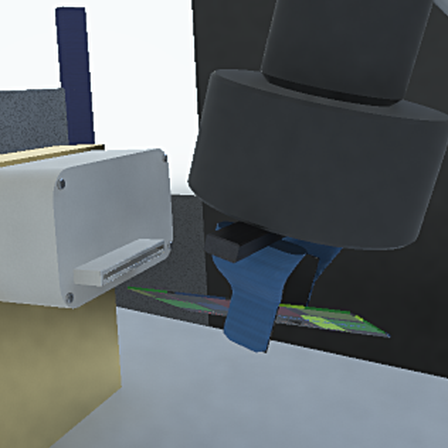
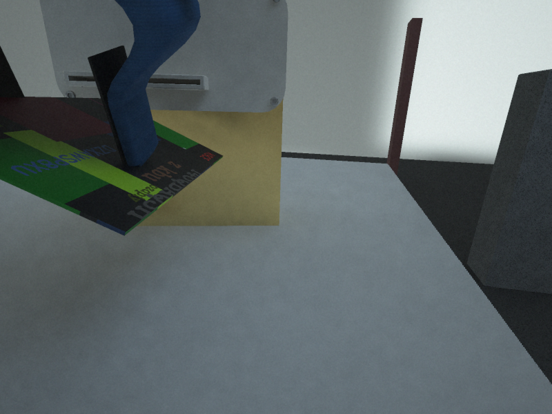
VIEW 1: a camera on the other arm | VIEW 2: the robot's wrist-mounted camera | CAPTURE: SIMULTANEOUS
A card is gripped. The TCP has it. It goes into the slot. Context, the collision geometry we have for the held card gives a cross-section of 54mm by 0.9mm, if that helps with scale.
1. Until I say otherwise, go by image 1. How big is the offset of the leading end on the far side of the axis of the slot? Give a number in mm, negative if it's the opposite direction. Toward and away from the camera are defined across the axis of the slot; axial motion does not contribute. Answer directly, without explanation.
17.9
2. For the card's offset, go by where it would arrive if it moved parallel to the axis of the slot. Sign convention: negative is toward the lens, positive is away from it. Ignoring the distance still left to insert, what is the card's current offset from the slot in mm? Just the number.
17.9
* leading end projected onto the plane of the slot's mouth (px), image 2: (170, 127)
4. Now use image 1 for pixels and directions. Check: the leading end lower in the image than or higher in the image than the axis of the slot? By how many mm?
lower, 15.3 mm
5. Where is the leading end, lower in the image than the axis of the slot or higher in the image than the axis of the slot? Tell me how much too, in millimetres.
lower, 15.3 mm
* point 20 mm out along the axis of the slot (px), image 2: (115, 76)
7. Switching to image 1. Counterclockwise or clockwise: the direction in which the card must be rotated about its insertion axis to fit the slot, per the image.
counterclockwise
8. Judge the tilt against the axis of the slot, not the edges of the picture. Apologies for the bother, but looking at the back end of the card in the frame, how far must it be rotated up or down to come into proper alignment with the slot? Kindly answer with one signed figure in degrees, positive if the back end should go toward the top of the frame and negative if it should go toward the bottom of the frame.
+2°
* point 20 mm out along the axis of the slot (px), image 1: (181, 263)
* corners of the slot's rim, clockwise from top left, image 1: (104, 274), (162, 244), (163, 249), (104, 279)
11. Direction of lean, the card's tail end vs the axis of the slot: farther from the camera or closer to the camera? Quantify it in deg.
closer, 6°
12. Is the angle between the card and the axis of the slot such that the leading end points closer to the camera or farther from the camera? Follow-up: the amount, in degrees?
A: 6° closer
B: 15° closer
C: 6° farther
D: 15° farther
C
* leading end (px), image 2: (167, 128)
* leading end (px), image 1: (160, 299)
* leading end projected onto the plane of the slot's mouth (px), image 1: (152, 298)
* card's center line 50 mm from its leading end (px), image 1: (273, 313)
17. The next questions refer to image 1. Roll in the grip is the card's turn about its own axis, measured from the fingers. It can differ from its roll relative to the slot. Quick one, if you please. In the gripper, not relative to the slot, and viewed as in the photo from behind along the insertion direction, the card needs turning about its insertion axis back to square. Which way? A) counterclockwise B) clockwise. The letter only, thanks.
A
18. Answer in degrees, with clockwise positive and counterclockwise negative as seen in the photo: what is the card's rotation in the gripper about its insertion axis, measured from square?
+26°
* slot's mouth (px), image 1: (136, 261)
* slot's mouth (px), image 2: (135, 80)
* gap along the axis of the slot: 4.0 mm
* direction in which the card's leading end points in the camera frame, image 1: [-0.79, -0.01, 0.61]
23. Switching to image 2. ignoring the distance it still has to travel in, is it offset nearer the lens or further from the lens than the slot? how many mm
nearer the lens, 11.5 mm
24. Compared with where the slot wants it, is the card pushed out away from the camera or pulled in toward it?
Pulled in
